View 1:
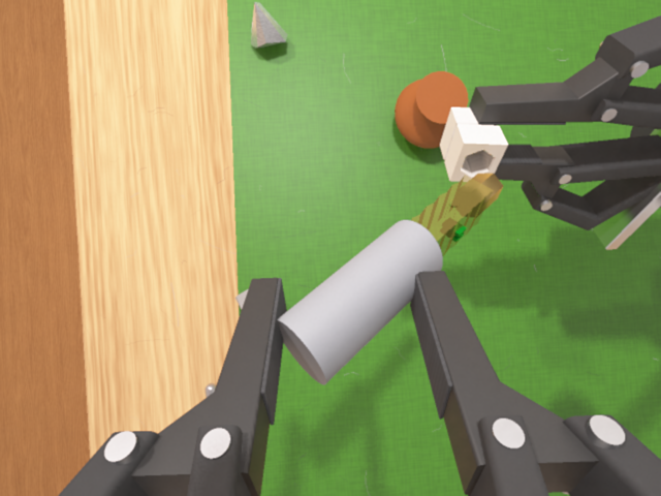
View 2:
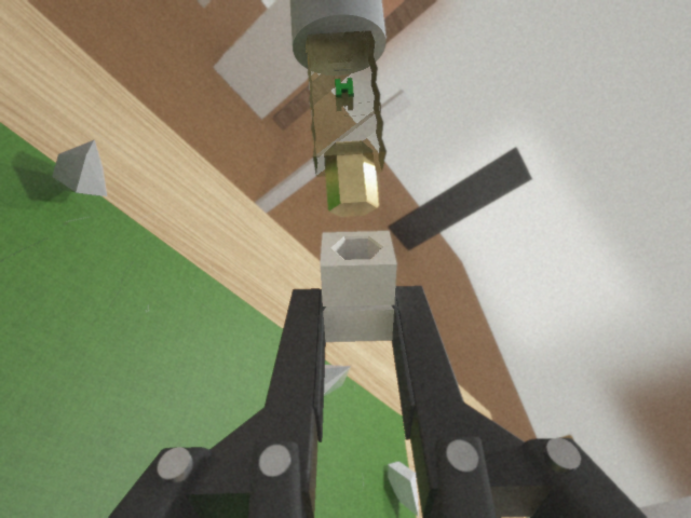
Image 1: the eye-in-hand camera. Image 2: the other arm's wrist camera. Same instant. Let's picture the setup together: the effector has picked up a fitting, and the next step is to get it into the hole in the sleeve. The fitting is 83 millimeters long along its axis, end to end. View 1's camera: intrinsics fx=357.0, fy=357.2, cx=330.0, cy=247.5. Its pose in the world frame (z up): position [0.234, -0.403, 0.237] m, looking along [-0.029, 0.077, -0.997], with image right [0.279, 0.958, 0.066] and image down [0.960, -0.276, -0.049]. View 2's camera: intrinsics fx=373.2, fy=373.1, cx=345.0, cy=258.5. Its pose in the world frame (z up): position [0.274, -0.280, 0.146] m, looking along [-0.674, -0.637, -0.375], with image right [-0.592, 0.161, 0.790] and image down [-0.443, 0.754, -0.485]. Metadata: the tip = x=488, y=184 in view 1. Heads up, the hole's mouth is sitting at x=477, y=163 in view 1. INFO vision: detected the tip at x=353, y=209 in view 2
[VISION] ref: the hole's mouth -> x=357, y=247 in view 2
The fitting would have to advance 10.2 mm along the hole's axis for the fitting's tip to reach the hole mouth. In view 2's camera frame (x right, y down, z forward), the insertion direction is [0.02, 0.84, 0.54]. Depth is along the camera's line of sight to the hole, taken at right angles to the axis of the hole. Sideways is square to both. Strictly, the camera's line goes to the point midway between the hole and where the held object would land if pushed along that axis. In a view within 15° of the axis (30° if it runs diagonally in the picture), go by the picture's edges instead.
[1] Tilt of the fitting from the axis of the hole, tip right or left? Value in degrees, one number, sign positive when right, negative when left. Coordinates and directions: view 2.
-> 4
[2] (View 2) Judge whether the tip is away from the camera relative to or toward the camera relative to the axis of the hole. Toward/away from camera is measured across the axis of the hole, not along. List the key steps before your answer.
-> View 2: tip at x=353, y=209, hole at x=357, y=247
View 1: tip at x=488, y=184, hole at x=477, y=163
Let g be the gap along the axis, d the offset away from view 2's camera, and s the offset to the right in view 2
s ≈ -0.7 mm
In view 2 it looks 7.9 mm out along the axis: 0.86 g + 0.52 d = 7.9
In view 1 it looks 7.9 mm out along the axis: 0.66 g - 0.43 d - 0.61 s = 7.9
Solving: g = 10.2 mm, d = -1.7 mm
Final answer: toward
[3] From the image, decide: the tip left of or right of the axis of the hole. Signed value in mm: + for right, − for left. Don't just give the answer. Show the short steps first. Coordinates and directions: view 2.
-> Tip at x=353, y=209, hole at x=357, y=247
Gap along the axis ≈ 10.2 mm
Pushed straight in, it lands at x=353, y=251
Its miss has a component of 3.2 px left
Scale that way ≈ 4.42 px/mm
Offset = 3.2 / 4.42 = 0.7 mm
Final answer: -0.7
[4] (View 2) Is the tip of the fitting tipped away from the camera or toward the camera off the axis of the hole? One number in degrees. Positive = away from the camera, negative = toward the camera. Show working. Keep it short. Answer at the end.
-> If it were straight, the fitting would be seen about 65° from end-on
It's seen about 109° from end-on
Its tail end leans 109 - 65 = 44° away from the camera, so its tip points toward the camera
Final answer: -44
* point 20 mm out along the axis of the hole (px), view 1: x=492, y=203
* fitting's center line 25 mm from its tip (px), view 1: x=444, y=224
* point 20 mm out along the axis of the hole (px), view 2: x=356, y=161
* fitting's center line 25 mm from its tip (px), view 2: x=344, y=103
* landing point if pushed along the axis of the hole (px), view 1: x=481, y=165
